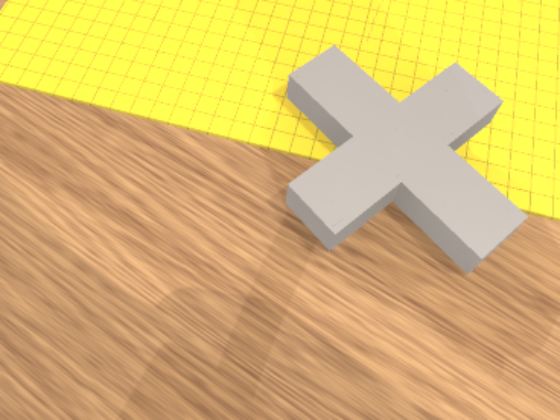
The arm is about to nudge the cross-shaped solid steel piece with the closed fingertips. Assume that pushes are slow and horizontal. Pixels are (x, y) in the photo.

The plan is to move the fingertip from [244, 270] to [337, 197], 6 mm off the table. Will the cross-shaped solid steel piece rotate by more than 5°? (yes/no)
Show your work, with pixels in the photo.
In the photo, it goes mostly right.
The center of mass is at [396, 151].
The push's line passes through the center of mass.
Pushing right, through the center of mass, slides it with almost no turn.
Answer: no
